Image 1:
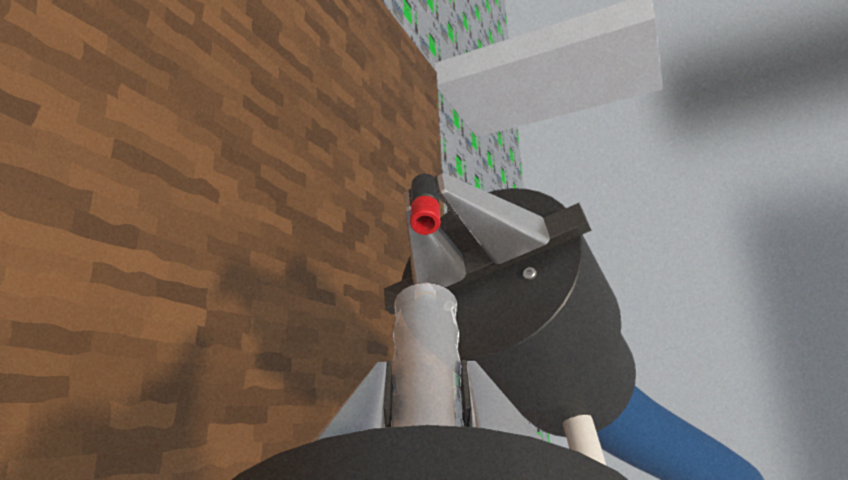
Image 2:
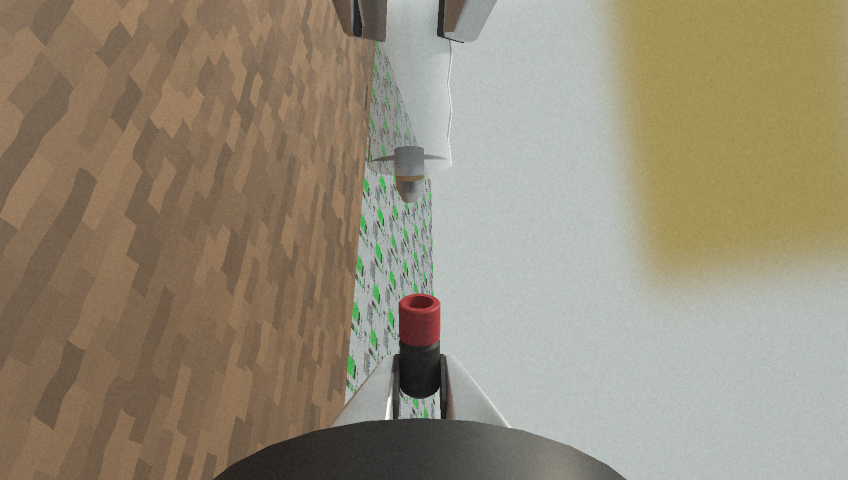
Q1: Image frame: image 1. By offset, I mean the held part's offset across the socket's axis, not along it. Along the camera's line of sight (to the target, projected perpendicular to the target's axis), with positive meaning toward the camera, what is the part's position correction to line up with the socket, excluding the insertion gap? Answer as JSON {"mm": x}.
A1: {"mm": 3.6}

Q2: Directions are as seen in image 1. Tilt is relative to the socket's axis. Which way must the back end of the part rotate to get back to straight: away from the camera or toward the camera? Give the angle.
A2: Toward the camera, 2.4°

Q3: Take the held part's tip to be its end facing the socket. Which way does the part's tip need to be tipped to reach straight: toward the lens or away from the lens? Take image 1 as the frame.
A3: Away from the lens, by 2.4°.
